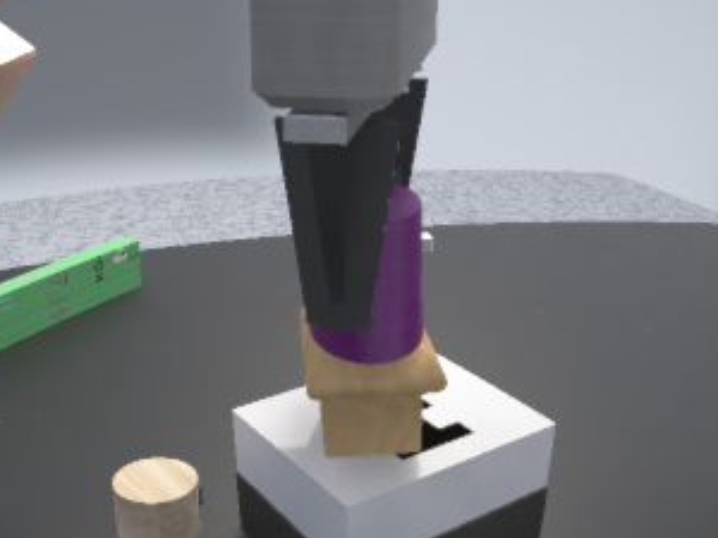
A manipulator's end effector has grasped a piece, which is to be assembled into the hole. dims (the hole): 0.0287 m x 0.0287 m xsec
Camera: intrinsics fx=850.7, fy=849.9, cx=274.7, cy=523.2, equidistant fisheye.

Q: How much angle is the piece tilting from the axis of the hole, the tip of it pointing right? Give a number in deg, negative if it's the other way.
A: 1.9

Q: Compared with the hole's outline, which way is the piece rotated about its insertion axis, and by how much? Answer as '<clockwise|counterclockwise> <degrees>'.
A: clockwise 29.8

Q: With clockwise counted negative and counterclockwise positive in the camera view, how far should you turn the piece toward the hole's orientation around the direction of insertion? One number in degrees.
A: +29.8°

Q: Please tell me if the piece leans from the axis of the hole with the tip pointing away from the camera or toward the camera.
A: Toward

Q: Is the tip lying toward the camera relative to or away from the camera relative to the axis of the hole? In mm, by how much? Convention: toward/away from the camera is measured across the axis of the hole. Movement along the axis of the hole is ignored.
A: 7.2 mm toward

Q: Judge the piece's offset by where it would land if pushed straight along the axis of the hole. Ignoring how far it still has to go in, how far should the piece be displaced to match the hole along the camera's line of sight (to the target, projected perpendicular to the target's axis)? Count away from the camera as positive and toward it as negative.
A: +7.2 mm

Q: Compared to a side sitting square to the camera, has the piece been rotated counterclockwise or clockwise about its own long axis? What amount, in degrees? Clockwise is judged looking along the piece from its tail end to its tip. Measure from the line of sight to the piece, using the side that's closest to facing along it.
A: 5.3° counterclockwise

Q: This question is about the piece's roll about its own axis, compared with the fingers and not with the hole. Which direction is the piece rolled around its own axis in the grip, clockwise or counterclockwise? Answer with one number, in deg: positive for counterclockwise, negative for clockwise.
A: 15.4

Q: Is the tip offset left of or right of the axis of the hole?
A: Left

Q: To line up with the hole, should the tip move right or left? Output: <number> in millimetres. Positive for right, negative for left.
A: 13.1

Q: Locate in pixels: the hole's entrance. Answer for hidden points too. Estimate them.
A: (411, 426)

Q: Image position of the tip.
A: (368, 433)

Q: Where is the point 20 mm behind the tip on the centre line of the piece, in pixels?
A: (366, 373)

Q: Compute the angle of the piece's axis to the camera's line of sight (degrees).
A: 61.9

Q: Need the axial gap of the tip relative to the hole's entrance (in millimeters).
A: 1.2

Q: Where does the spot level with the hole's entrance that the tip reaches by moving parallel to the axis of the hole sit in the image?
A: (368, 436)

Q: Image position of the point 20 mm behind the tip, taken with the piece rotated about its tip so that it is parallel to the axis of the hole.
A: (369, 375)
